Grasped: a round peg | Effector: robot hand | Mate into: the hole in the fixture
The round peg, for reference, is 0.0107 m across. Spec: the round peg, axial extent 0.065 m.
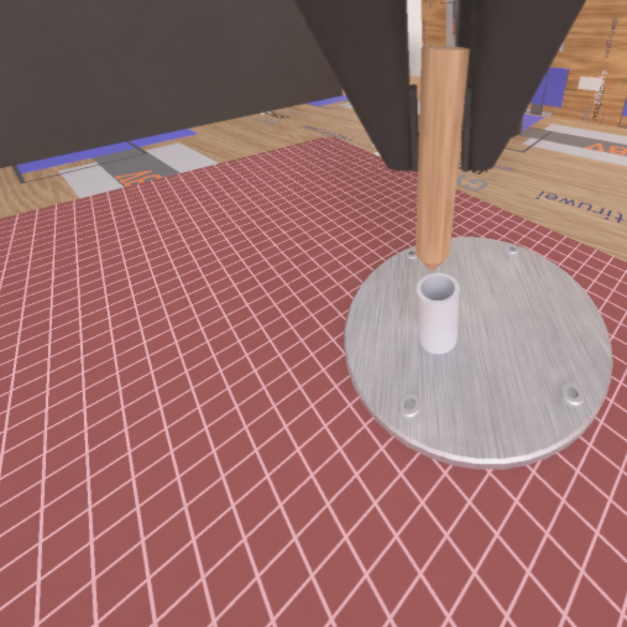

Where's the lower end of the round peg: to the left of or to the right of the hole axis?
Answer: left
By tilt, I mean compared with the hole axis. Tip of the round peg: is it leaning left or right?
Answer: Left.
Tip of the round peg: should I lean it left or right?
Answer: Right.
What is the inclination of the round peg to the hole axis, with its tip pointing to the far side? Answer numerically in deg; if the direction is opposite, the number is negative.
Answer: 0
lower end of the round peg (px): (431, 268)
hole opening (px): (437, 287)
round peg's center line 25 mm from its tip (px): (435, 201)
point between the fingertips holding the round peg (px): (440, 167)
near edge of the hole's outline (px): (438, 300)
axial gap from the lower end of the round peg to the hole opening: 8 mm
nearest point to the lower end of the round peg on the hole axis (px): (437, 269)
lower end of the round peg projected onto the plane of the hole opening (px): (432, 286)
